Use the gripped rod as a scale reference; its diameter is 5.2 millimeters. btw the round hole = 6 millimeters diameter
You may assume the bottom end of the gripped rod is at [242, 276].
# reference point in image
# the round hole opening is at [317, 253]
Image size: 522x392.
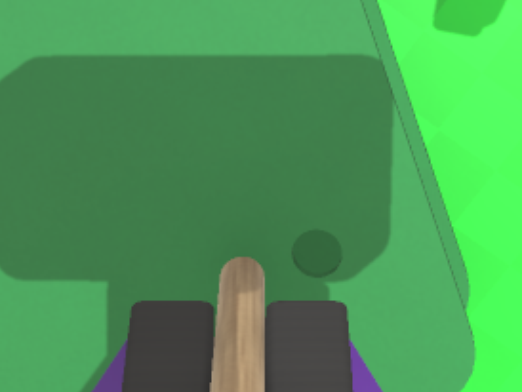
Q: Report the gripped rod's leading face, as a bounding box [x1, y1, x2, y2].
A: [224, 259, 260, 293]
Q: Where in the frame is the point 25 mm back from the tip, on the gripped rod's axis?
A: [238, 365]
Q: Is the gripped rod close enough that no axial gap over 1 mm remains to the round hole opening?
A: Yes
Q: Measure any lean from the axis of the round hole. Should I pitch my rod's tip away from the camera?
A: No.
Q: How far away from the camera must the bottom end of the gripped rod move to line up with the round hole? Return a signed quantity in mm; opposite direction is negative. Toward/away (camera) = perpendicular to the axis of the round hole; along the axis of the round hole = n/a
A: -5.4
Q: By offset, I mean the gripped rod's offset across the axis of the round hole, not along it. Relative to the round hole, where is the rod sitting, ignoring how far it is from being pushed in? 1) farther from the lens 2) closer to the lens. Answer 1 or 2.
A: 1
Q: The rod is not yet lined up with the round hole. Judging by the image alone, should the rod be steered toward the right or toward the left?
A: Toward the right
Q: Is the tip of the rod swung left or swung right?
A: It's swung left.
